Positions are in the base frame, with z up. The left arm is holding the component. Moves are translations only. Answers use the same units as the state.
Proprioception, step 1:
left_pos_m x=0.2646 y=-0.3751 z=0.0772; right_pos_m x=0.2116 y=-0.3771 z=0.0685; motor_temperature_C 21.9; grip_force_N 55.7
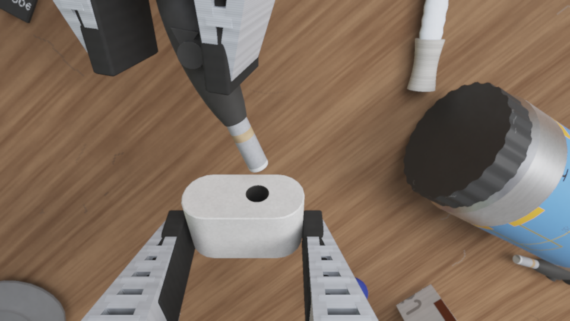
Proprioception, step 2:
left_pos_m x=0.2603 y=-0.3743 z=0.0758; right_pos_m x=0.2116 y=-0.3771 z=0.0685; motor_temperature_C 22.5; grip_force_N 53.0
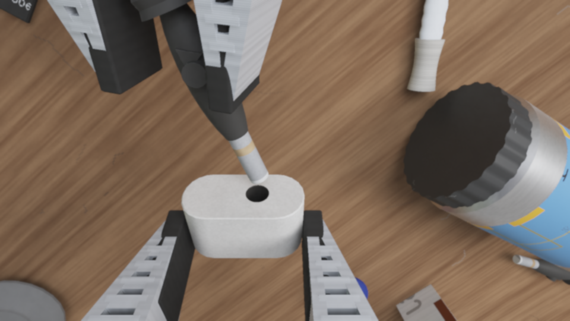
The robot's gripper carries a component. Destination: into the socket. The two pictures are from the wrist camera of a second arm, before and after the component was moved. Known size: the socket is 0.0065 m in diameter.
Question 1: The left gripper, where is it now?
x=0.2603 y=-0.3743 z=0.0758
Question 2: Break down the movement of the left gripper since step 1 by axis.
x=-0.0043 y=0.0008 z=-0.0014
